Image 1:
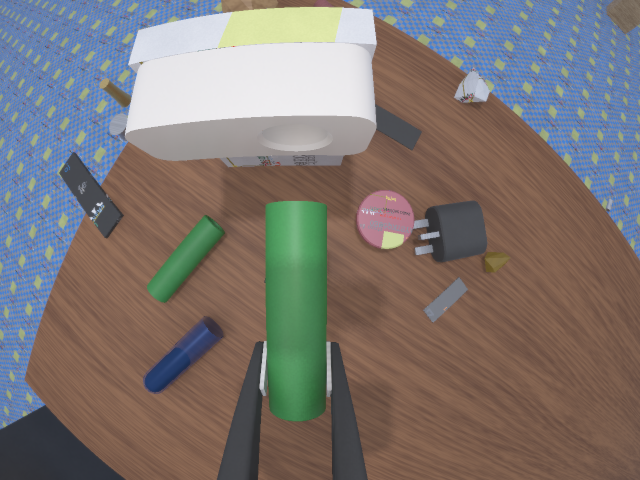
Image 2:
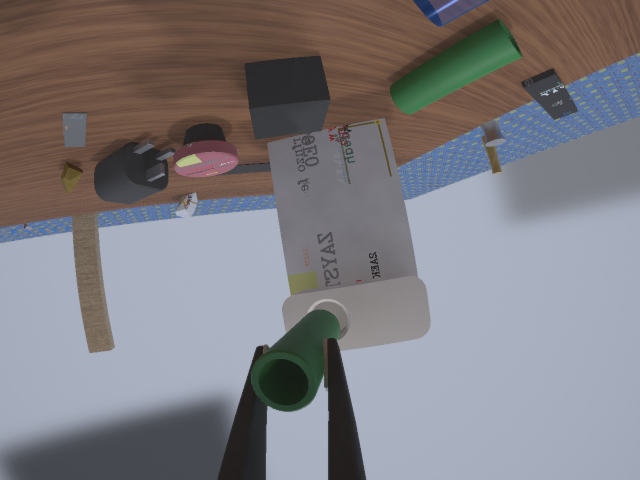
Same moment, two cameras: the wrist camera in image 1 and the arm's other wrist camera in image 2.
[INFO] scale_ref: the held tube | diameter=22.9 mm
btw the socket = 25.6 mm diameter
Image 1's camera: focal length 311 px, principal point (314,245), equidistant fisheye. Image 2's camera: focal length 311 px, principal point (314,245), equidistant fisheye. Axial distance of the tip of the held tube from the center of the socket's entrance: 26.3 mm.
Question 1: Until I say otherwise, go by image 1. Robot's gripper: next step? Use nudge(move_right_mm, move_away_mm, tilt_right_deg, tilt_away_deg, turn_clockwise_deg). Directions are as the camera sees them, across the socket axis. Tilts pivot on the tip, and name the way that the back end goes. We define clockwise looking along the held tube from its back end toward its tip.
nudge(-0.8, -0.9, 0, 0, 0)
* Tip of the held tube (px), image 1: (296,205)
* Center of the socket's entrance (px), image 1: (294,139)
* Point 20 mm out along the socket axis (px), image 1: (294,188)
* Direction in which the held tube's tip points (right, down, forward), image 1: [0.00, -1.00, 0.03]
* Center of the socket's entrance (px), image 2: (327,320)
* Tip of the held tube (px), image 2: (320,328)
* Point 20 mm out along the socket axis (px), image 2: (323,327)
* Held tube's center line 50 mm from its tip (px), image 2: (302,355)
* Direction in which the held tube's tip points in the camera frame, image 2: [0.17, 0.04, 0.98]
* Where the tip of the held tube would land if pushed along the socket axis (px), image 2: (326,319)
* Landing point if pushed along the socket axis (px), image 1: (296,140)
